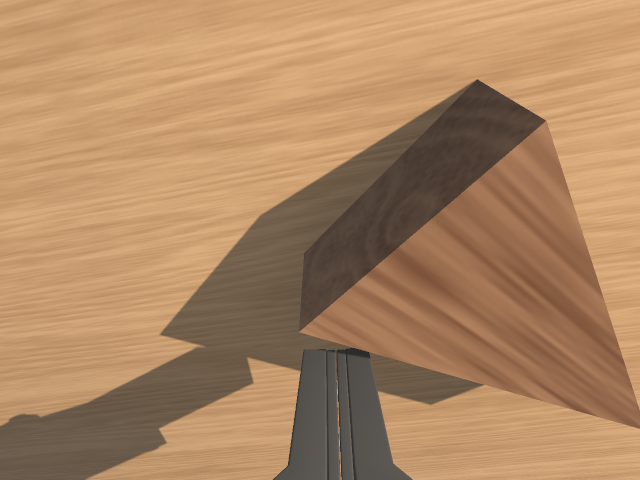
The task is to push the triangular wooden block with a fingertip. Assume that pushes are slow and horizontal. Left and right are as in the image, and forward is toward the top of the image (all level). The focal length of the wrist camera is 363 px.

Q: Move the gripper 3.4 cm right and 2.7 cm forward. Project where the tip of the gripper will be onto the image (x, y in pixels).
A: [488, 304]

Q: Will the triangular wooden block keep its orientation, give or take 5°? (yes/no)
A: no

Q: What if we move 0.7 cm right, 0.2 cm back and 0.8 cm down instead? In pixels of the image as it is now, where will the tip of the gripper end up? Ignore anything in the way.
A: [358, 355]

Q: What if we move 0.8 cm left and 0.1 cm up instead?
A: [306, 376]
